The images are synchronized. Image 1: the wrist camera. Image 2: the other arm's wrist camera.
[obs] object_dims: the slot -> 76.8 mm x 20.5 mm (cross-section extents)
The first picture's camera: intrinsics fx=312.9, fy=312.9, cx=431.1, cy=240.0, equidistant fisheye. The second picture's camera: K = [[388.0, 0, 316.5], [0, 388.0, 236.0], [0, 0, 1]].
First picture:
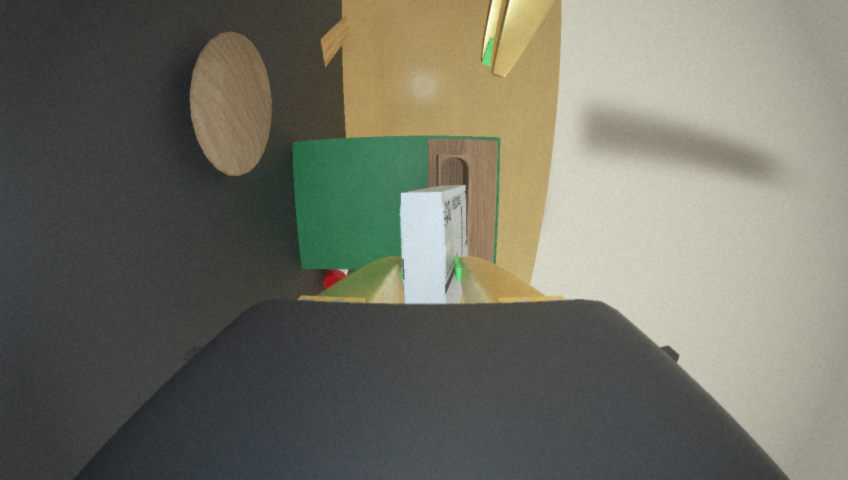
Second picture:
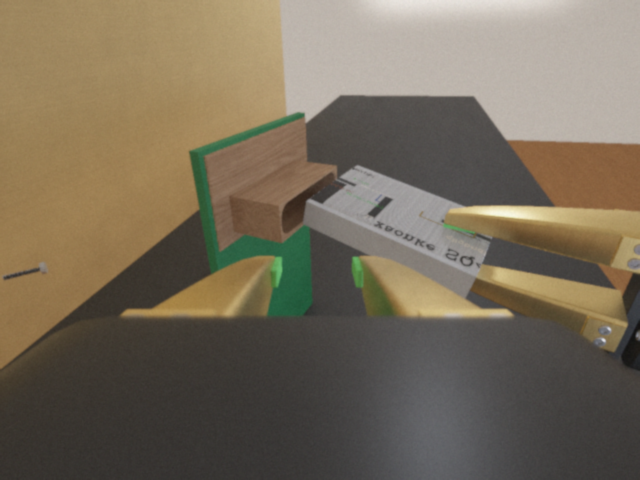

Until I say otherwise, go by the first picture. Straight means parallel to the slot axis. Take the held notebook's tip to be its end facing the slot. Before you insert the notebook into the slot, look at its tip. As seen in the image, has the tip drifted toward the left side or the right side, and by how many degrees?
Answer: The right side, 13 degrees

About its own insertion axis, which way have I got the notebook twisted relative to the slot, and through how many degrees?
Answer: Counterclockwise, through 2 degrees.

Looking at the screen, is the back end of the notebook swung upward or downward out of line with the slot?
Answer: upward

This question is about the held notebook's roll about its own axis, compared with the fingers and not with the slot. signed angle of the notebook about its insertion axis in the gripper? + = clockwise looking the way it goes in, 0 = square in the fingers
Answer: -2°

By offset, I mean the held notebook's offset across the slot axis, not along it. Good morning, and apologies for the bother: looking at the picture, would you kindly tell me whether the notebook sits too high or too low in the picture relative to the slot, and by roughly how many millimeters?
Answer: Too low, by 20 mm

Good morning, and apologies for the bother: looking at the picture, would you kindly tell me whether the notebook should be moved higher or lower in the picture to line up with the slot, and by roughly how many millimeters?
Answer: Higher, by 20 mm

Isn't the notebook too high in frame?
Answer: No
